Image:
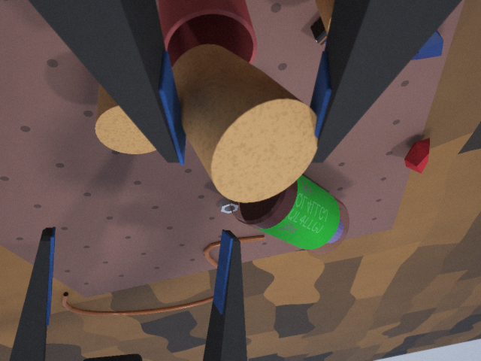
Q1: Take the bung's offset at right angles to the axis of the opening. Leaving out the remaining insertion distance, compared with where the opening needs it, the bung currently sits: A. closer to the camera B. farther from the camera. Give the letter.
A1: A
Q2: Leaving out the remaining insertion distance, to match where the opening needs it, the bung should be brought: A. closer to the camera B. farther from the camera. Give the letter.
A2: B
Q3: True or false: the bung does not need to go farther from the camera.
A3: False
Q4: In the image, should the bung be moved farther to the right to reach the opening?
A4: Yes
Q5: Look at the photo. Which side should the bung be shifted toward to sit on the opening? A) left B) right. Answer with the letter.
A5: B
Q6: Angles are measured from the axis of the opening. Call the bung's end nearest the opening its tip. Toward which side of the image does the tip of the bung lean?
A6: Left
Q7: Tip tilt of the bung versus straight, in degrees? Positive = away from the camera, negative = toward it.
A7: +12.9°
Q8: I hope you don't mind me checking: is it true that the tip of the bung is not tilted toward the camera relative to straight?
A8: Yes
